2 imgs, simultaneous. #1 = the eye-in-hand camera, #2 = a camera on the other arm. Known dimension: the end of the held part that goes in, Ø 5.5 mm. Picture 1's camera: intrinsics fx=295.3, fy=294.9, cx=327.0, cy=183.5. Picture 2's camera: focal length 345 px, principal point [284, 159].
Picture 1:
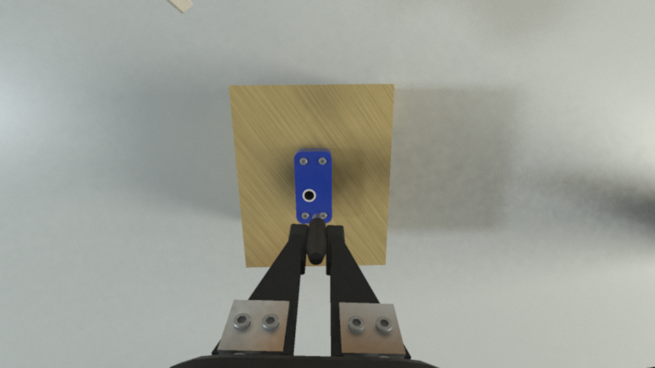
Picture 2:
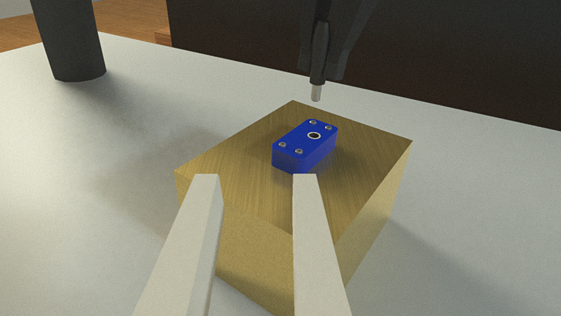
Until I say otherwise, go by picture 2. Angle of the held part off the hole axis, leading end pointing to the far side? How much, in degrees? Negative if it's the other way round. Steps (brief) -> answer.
If it were straight, the held part would be seen about 65° from end-on
It's seen about 65° from end-on
Its tail end leans 65 - 65 = 0°
=> 0

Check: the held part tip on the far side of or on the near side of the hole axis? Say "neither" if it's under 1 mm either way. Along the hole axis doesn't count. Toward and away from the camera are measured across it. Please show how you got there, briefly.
Picture 2: leading end at [315, 100], hole at [314, 135]
Picture 1: leading end at [317, 217], hole at [309, 195]
Let g be the gap along the axis, d the offset away from picture 2's camera, and s the offset to the right in picture 2
s ≈ -1.6 mm
In picture 2 it looks 20.1 mm out along the axis: 0.86 g + 0.5 d = 20.1
In picture 1 it looks 6.1 mm across the axis (right is positive): 0.59 d - 0.81 s = 6.1
Solving: g = 18.6 mm, d = 8.1 mm
=> far side
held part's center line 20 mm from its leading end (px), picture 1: [316, 233]
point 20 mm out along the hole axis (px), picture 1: [307, 207]
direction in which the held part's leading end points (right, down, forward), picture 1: [-0.02, -0.27, 0.96]
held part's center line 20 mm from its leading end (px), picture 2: [319, 66]
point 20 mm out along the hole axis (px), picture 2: [317, 104]
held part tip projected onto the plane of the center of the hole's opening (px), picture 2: [312, 128]
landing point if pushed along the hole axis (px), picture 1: [318, 205]
